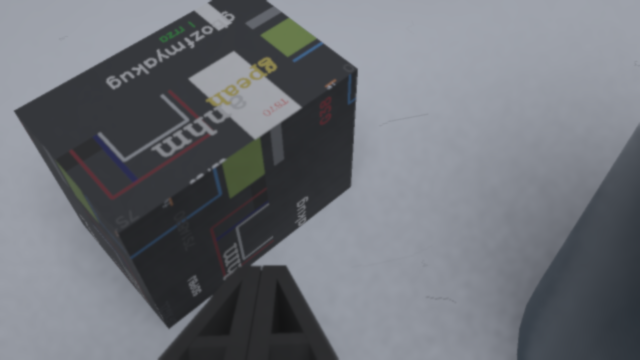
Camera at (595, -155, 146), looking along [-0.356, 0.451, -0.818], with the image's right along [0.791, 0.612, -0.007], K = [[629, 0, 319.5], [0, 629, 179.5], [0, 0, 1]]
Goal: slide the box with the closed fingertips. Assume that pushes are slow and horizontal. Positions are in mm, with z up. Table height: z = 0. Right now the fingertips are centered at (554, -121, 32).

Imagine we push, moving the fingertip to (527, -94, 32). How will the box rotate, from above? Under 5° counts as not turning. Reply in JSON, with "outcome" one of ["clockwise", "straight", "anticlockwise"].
{"outcome": "anticlockwise"}

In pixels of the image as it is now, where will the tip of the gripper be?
(253, 149)

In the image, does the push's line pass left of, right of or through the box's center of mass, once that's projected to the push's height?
Right of it

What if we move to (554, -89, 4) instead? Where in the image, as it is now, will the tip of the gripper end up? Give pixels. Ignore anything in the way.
(354, 252)
